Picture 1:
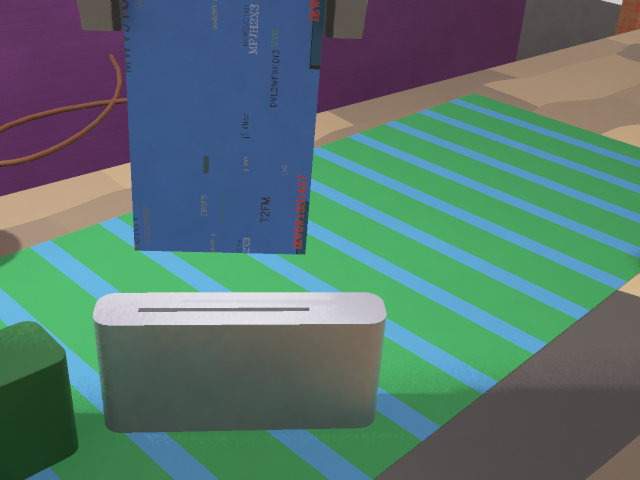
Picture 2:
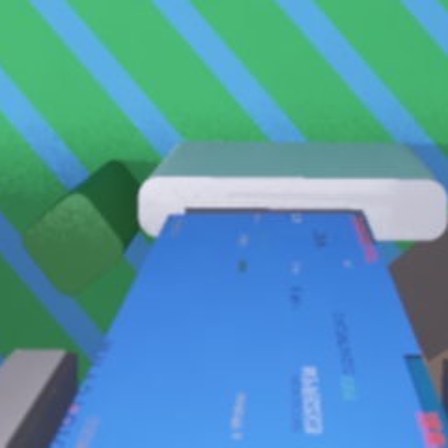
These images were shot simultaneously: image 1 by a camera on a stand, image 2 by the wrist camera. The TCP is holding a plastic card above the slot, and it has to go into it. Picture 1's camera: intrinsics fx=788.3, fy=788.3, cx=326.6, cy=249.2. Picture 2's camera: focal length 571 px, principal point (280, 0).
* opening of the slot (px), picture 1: (224, 309)
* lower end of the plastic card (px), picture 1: (221, 252)
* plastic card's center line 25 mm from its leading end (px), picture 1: (222, 181)
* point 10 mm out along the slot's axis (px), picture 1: (224, 283)
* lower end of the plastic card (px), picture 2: (267, 214)
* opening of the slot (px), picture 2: (273, 211)
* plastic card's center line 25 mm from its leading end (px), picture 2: (265, 256)
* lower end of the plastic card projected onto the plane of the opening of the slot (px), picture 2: (269, 192)
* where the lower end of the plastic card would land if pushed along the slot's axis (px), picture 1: (221, 299)
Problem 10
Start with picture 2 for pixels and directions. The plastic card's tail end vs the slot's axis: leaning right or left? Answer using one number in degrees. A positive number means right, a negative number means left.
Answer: 1
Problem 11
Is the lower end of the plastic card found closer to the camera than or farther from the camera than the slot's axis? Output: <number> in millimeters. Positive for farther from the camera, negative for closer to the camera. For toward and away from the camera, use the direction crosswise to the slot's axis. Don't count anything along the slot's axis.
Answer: -5.6
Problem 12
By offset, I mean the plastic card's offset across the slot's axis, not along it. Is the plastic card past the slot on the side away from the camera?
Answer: No
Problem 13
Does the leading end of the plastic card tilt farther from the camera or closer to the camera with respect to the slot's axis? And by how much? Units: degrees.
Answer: 0°
